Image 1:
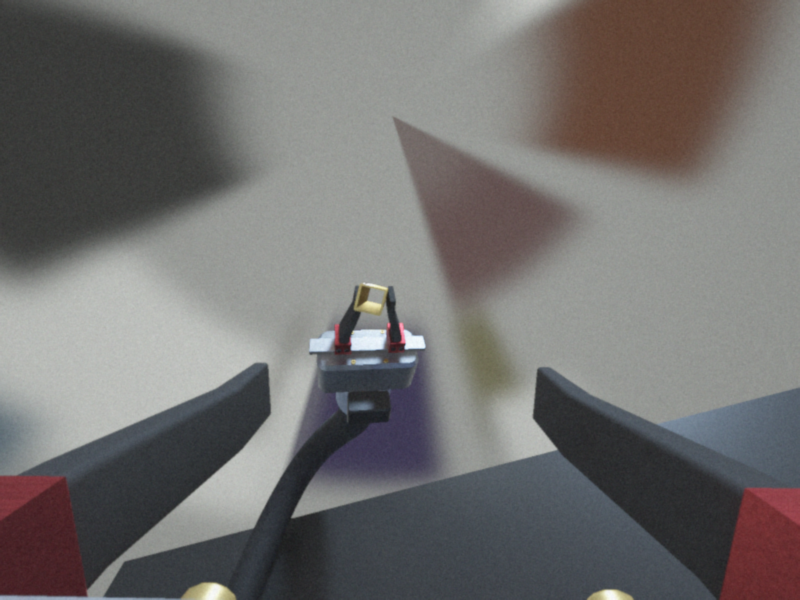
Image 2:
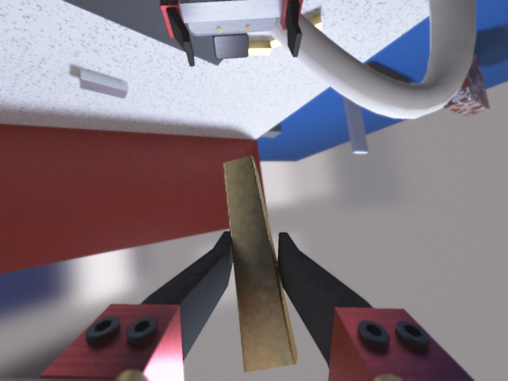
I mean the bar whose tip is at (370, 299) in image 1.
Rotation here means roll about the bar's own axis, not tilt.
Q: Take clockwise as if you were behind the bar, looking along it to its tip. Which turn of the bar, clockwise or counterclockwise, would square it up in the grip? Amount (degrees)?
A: 13° clockwise

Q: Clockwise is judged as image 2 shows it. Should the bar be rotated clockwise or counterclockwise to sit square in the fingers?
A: Clockwise

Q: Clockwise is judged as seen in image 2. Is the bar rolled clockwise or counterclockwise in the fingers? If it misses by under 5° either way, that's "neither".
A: Counterclockwise

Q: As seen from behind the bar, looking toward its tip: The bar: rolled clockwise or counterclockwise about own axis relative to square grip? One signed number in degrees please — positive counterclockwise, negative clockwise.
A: 13

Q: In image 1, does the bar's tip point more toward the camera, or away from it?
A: Toward
